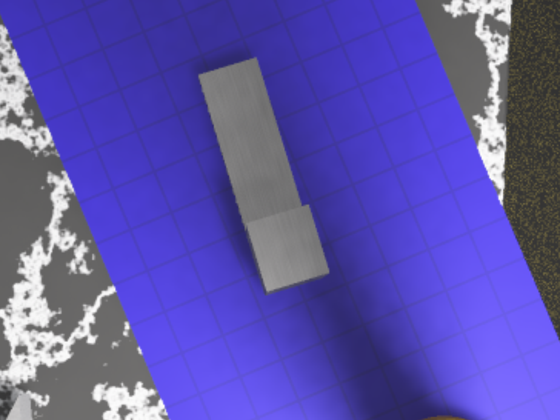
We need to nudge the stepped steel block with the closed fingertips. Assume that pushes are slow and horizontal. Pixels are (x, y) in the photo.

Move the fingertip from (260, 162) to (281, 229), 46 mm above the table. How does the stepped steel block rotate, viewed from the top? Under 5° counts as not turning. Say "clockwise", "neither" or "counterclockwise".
neither
